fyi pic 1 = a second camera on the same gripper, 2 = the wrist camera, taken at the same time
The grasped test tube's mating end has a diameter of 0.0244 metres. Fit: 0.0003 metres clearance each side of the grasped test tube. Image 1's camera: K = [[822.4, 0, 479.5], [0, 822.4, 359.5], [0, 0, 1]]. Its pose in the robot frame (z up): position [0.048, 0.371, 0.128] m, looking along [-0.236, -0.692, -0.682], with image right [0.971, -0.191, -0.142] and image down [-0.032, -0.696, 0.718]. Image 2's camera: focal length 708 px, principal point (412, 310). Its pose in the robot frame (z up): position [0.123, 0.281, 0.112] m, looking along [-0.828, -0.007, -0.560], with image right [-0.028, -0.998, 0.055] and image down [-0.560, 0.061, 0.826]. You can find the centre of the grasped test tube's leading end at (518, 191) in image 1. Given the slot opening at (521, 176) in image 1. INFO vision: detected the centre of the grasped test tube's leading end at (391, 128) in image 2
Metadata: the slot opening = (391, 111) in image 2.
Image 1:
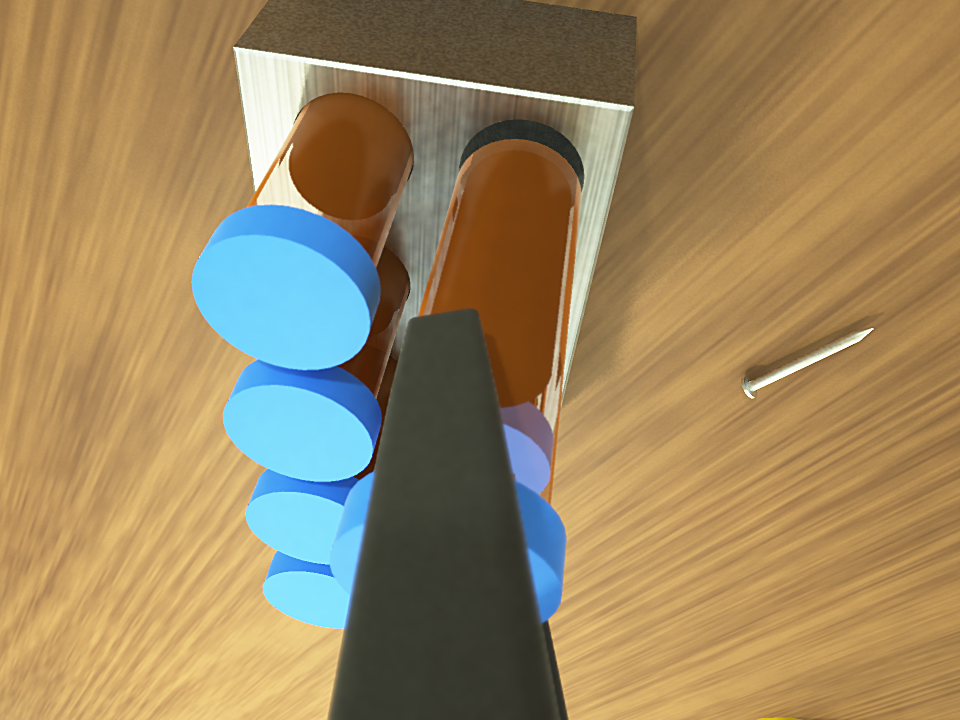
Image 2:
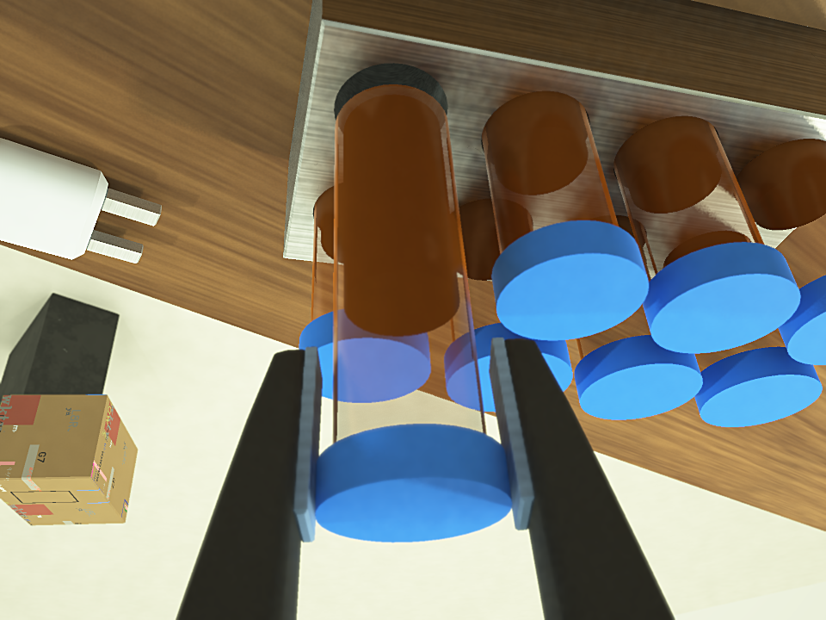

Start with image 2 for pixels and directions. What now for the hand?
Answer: It's lined up and straight, so guide it straight in.
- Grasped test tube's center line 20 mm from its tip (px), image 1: (506, 257)
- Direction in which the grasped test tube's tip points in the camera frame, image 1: [0.14, -0.72, 0.68]
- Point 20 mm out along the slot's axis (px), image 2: (394, 177)
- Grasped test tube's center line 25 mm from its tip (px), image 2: (396, 215)
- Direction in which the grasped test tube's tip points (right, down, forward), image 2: [-0.06, -0.83, 0.56]
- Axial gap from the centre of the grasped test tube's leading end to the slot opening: 5.5 mm
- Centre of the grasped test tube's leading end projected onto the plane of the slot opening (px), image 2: (390, 111)
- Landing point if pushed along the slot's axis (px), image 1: (521, 175)
